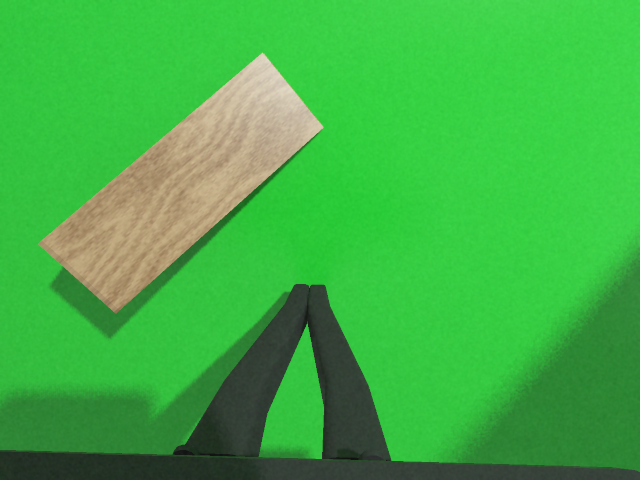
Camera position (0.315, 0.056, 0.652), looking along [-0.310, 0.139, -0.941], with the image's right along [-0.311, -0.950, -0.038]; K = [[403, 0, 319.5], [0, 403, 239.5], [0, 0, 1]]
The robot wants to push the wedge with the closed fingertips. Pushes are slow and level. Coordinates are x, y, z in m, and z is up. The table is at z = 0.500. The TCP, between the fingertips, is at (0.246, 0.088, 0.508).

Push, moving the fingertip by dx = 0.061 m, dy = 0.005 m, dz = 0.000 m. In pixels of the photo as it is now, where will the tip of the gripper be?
(240, 152)

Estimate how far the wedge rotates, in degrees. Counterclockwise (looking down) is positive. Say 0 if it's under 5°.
26

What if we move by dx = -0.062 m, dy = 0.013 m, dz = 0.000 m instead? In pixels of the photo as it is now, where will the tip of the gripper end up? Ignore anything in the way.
(325, 421)
